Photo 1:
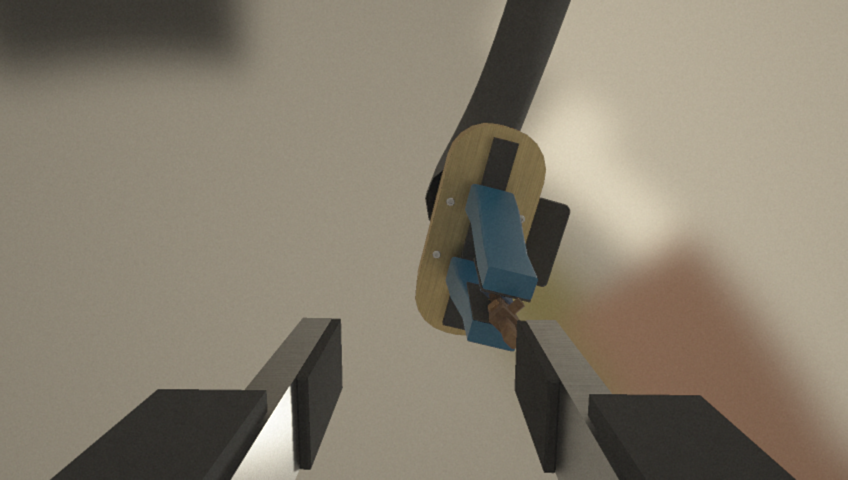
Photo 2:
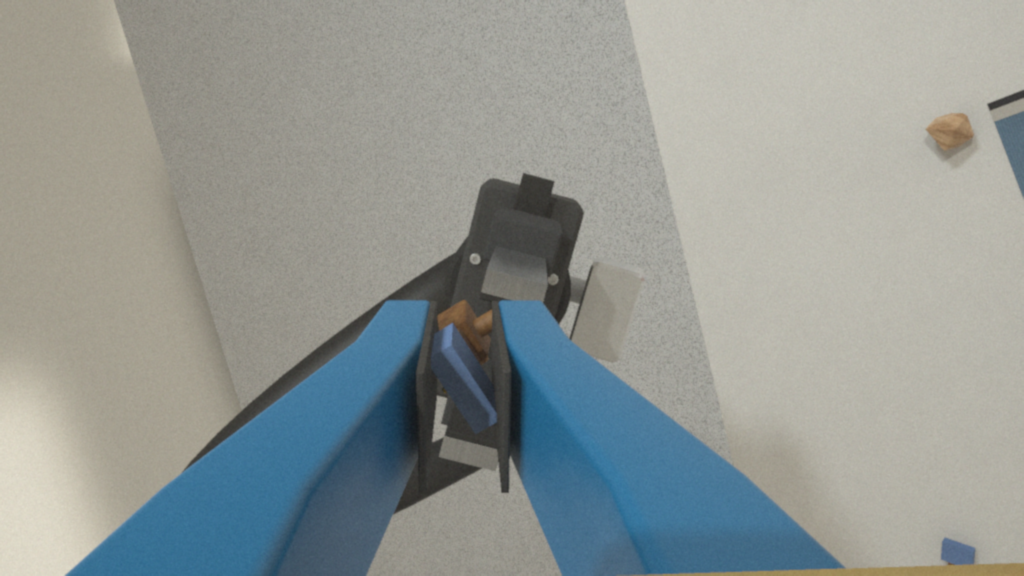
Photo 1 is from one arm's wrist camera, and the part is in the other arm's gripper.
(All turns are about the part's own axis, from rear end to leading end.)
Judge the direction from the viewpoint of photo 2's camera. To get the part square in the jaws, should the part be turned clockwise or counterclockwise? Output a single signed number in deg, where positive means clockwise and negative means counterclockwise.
31.6
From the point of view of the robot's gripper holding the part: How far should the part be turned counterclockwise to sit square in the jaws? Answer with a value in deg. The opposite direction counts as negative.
-31.6
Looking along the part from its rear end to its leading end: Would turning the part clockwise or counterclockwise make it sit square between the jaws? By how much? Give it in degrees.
31.6° clockwise
